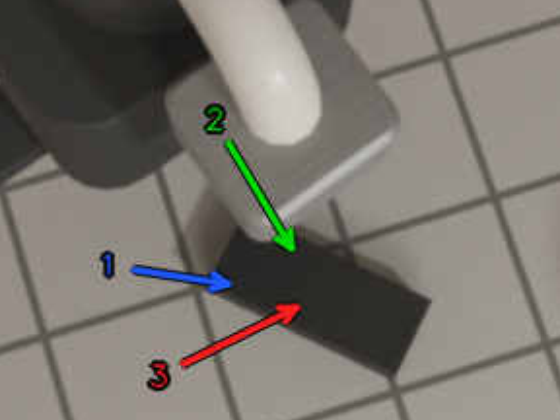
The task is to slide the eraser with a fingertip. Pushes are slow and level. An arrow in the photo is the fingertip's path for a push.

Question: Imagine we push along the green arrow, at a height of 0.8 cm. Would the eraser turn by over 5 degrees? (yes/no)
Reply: yes
